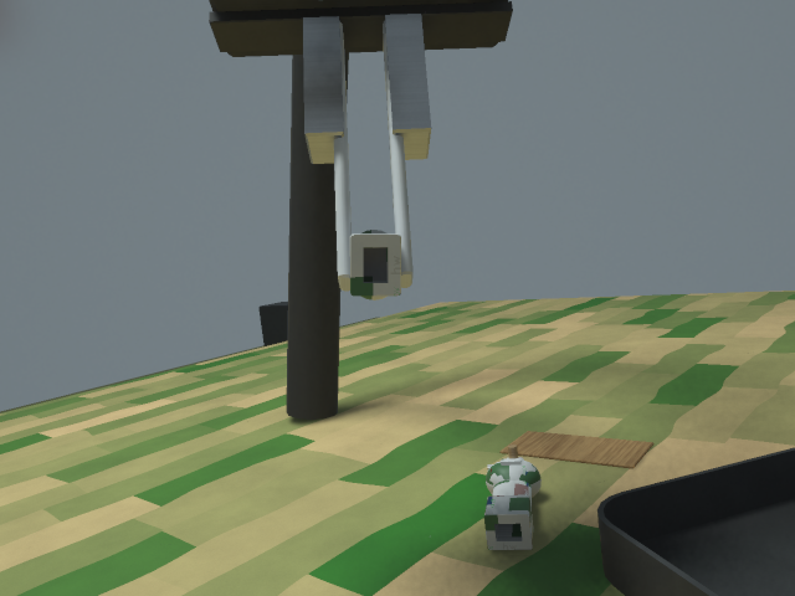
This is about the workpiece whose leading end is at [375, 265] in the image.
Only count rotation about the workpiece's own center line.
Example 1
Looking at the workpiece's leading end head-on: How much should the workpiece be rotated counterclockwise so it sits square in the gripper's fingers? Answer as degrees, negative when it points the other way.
2
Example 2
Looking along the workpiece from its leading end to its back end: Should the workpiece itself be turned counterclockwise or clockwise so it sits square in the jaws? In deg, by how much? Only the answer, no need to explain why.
2° counterclockwise
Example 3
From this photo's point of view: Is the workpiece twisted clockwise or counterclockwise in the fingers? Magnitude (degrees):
2° clockwise
